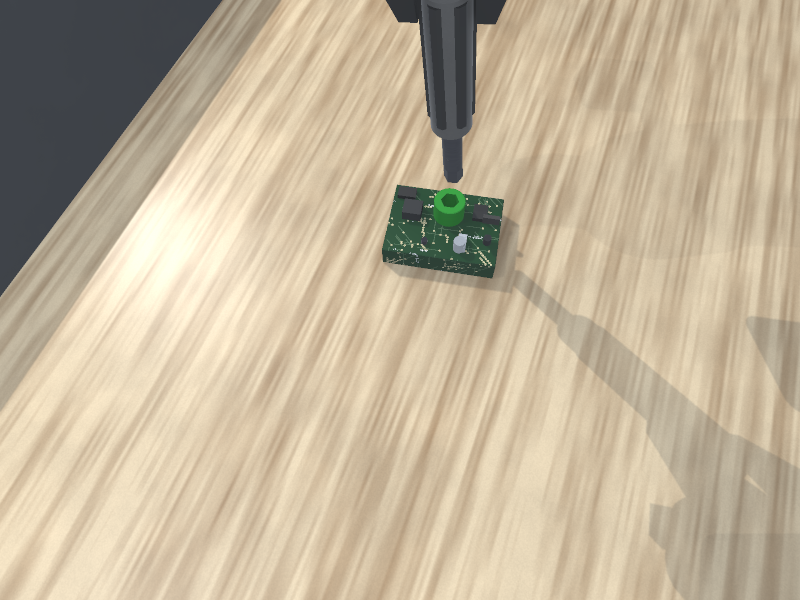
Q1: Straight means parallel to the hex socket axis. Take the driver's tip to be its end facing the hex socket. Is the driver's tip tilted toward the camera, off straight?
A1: No.
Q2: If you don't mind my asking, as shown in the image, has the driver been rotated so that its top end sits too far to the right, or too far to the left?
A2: Its top end sits 4° too far to the left.
